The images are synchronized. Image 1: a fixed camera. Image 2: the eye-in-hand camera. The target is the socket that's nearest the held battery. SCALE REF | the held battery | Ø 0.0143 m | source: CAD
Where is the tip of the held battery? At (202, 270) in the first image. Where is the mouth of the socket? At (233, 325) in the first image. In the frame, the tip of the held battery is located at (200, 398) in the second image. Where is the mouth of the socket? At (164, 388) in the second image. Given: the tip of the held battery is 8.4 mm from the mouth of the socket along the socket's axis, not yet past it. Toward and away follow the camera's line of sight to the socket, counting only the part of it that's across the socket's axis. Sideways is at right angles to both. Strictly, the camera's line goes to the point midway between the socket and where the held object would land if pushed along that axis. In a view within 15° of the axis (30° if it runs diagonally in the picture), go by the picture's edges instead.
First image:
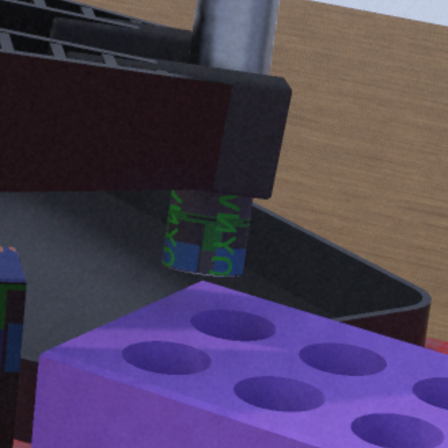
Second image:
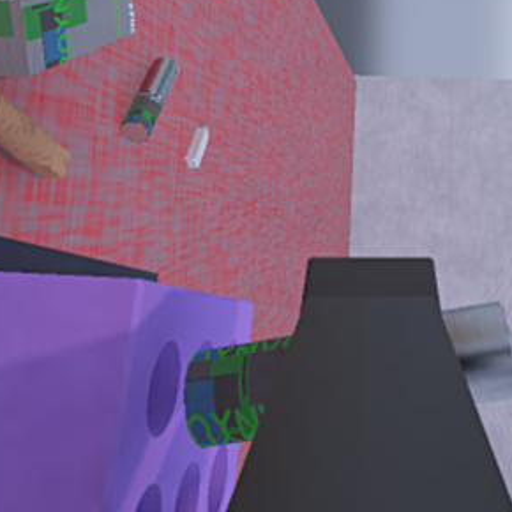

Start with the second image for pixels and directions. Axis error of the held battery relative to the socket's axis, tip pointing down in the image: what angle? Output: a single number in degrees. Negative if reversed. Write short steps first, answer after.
Tip at (200, 398)
30 mm back along its center line: (384, 368)
If it were straight, that would be at (387, 410)
The difference has a component of 40.5 px up in the image
At about 7.0 px/mm, that's 40.5 / 7.0 = 5.8 mm
Its tail end leans asin(5.8 / 30) = 11° that way, so its tip points down in the image
=> 11

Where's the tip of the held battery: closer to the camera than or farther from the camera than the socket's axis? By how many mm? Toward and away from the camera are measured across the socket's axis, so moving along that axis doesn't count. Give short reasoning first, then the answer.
The second image: tip at (200, 398), socket at (164, 388)
The first image: tip at (202, 270), socket at (233, 325)
Let g be the gap along the axis, d the offset away from the second image's camera, and s the offset downward in the second image
s ≈ 1.2 mm
In the second image it looks 5.7 mm out along the axis: 0.95 g + 0.32 d = 5.7
In the first image it looks -6.6 mm across the axis (right is positive): 0.83 d - 0.56 s = -6.6
Solving: g = 8.4 mm, d = -7.1 mm
=> 7.1 mm closer

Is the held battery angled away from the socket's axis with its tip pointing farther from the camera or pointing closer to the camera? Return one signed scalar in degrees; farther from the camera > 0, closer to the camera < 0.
6
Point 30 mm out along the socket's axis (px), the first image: (252, 161)
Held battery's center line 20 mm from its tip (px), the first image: (217, 157)
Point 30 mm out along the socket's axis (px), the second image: (339, 398)
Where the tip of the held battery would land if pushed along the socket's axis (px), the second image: (148, 395)
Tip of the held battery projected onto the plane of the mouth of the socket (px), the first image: (197, 315)

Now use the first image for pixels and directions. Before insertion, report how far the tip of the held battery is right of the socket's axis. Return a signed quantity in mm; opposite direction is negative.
-6.5

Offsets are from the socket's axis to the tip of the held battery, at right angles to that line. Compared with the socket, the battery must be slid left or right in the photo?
Right
